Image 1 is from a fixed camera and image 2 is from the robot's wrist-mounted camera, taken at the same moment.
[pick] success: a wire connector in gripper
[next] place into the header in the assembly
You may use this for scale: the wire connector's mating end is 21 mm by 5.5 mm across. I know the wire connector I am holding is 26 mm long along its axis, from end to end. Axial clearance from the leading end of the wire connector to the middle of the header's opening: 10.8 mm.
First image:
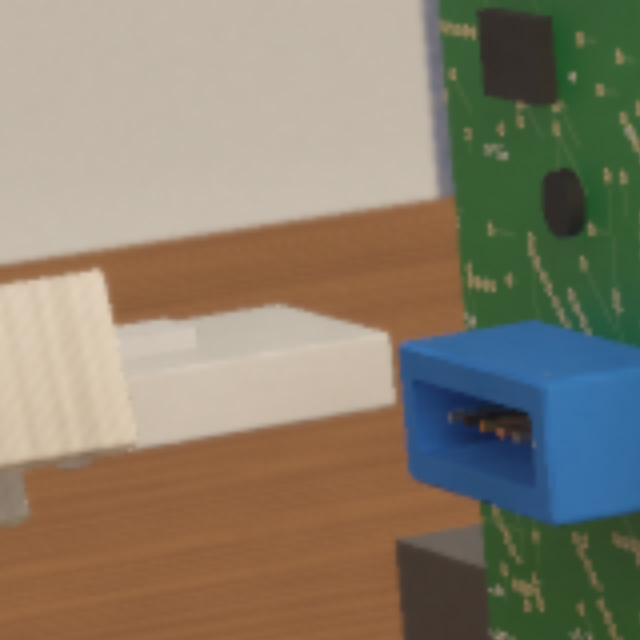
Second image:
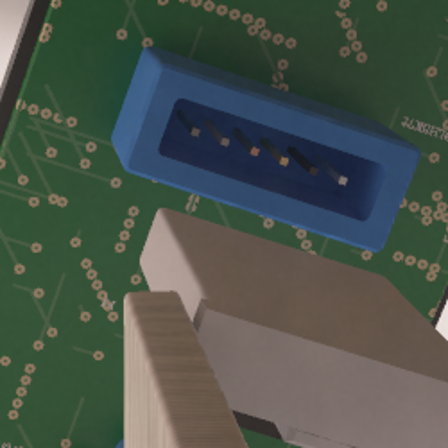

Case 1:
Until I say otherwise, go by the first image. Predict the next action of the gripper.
Shift the wire connector 7 mm toward the bottom of the picture and 2 mm further from the camera. Then push it straight in.
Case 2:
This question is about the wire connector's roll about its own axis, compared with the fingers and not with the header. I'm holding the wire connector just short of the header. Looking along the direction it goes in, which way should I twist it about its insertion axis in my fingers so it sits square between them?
Counterclockwise
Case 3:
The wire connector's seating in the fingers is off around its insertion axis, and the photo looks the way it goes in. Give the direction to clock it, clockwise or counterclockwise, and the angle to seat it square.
counterclockwise, 19°
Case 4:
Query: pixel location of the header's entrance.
(473, 432)
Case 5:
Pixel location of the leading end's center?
(337, 353)
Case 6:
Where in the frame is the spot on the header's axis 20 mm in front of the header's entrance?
(229, 474)
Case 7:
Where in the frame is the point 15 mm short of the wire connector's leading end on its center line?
(151, 385)
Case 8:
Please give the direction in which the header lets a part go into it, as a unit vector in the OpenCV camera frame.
[0.90, -0.10, 0.43]
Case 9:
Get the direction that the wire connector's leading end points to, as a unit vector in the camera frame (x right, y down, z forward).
[0.90, -0.10, 0.43]
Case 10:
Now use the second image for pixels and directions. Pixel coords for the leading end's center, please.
(262, 270)
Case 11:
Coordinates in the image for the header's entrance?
(273, 160)
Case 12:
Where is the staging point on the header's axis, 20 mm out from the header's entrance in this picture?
(331, 220)
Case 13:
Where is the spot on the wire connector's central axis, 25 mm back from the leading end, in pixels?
(346, 390)
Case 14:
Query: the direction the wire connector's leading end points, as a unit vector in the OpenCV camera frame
[-0.02, -0.19, 0.98]
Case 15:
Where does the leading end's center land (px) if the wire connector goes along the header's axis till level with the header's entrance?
(237, 233)
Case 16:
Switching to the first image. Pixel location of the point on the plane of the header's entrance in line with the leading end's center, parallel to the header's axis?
(468, 332)
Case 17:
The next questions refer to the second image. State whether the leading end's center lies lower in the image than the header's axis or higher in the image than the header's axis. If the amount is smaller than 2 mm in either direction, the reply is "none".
Lower
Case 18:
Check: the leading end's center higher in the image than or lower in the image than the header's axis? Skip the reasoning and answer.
Lower
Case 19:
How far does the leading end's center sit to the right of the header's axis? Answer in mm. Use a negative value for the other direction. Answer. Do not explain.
-3
